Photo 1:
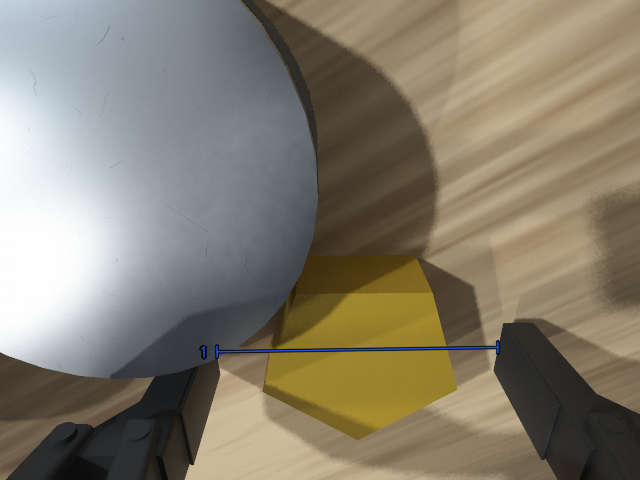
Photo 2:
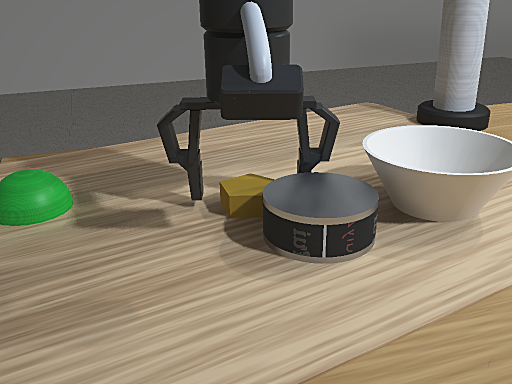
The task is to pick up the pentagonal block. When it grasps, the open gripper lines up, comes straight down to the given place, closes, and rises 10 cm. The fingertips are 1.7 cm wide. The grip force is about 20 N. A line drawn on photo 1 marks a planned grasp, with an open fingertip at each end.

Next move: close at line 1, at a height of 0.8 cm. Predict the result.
It's held firmly, and lifts cleanly.
